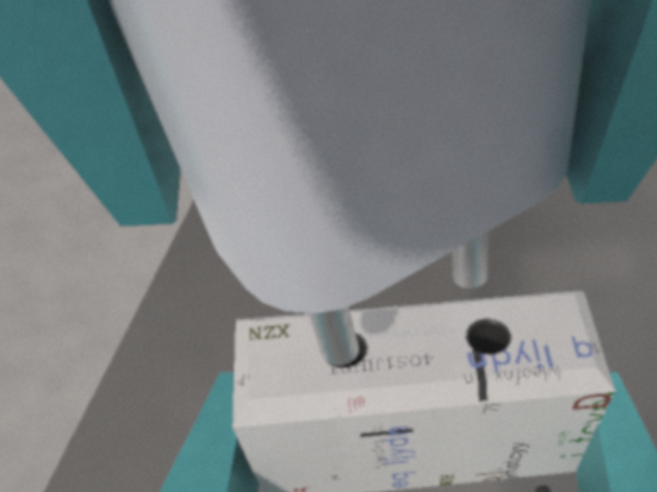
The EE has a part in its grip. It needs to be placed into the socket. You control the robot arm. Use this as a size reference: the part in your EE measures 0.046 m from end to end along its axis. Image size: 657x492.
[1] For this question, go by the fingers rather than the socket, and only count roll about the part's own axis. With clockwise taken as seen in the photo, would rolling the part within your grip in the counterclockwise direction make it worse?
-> Yes
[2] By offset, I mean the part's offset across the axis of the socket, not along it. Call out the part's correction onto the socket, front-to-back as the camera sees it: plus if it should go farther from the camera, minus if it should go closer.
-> +1.6 mm
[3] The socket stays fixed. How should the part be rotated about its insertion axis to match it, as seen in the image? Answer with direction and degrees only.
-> clockwise 29 degrees
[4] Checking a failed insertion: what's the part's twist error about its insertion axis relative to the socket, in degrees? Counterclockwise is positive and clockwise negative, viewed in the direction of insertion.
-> 29°
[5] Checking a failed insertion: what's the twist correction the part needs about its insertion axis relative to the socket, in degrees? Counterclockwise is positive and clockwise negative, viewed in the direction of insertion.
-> -29°
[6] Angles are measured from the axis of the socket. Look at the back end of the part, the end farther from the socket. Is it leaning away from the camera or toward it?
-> Away
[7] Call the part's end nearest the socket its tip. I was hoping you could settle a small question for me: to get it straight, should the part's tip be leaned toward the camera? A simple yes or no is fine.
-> No
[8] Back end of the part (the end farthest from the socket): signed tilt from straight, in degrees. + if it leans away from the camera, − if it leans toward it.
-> 3°
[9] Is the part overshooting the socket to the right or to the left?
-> left
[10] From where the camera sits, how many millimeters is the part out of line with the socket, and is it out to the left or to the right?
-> 1.2 mm, to the left
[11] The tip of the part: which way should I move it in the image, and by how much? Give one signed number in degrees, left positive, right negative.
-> 5°
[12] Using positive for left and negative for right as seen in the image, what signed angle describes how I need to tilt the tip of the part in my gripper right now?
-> 5°
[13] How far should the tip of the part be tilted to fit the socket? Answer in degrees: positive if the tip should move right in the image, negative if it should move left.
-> -5°
